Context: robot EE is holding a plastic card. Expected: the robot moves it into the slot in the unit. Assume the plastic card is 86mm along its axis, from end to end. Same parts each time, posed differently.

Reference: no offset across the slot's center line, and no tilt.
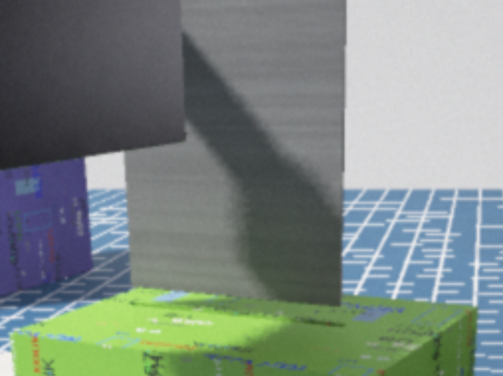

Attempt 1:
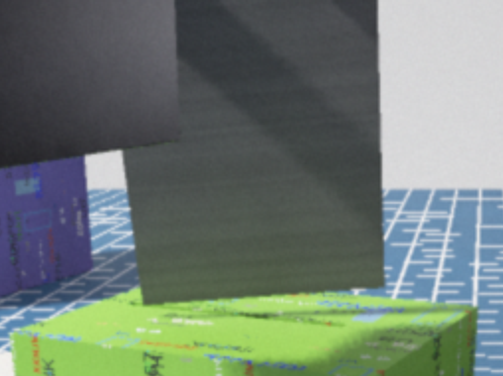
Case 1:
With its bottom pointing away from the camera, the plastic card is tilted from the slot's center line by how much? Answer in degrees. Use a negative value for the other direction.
+6
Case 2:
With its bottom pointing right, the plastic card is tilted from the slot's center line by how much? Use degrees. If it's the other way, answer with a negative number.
+4
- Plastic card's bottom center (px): (262, 296)
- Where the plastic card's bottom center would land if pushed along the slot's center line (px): (262, 317)

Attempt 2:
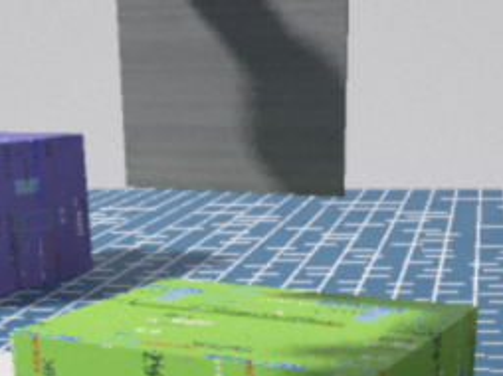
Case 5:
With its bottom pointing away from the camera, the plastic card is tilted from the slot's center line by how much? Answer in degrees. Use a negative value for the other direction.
0
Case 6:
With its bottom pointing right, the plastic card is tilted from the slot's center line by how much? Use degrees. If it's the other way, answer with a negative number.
0
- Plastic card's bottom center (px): (229, 191)
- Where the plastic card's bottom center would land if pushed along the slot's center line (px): (232, 314)

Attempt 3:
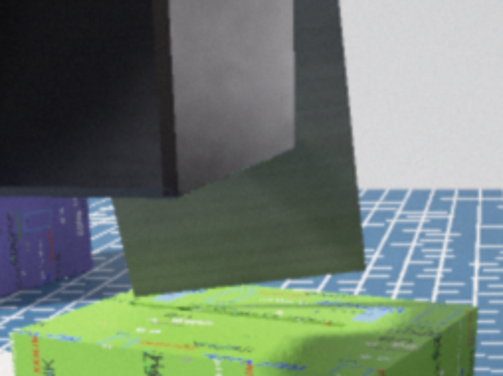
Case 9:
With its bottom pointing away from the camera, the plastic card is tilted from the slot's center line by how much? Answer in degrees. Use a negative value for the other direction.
+11
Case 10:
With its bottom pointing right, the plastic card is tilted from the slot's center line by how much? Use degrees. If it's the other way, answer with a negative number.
+8
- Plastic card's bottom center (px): (248, 284)
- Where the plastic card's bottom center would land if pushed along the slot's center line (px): (248, 309)

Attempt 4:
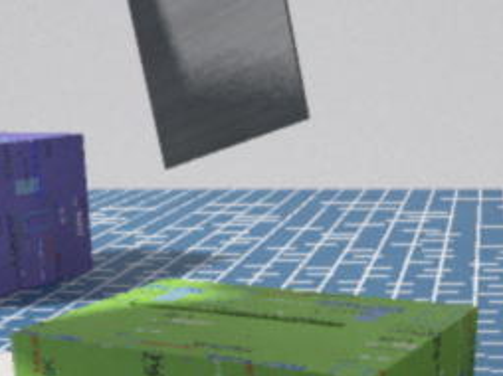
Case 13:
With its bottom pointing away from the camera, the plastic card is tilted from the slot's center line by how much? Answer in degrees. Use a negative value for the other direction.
-9
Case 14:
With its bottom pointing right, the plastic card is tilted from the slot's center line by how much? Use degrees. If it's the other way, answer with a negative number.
+11
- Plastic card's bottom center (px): (230, 147)
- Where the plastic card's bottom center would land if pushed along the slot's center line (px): (234, 309)

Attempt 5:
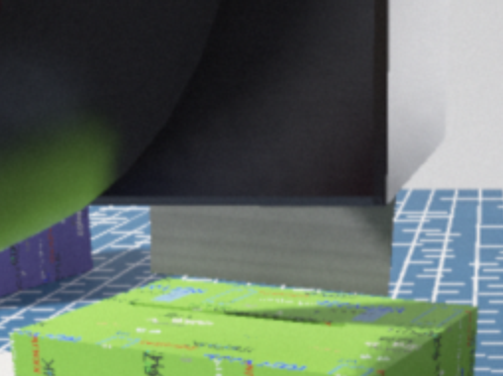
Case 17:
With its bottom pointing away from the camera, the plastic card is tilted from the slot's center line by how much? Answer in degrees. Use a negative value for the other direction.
+1
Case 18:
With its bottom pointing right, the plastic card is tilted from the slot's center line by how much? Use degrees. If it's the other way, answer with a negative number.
-2
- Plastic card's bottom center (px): (265, 284)
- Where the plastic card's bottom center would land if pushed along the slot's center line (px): (265, 323)

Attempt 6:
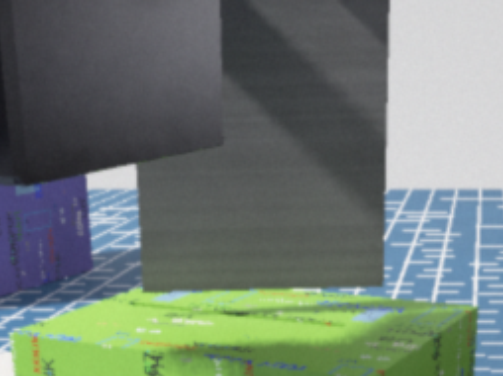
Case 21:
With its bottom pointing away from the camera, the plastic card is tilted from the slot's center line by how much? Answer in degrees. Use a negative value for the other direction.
-3
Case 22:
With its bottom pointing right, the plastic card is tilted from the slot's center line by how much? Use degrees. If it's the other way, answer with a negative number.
0
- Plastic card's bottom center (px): (262, 289)
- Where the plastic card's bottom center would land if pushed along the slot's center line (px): (262, 314)

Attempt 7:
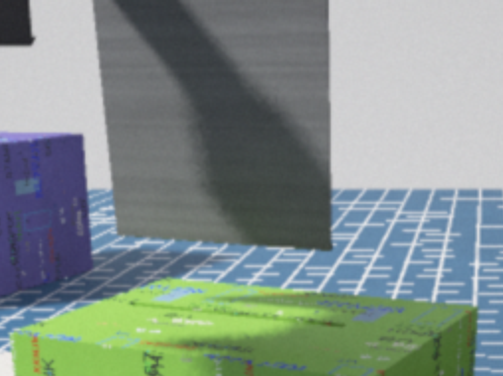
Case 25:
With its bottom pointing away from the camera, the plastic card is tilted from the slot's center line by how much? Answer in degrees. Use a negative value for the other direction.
+5
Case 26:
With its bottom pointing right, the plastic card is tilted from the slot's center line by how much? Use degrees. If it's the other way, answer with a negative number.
+2
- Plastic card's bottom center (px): (219, 242)
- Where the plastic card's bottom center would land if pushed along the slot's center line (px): (221, 312)
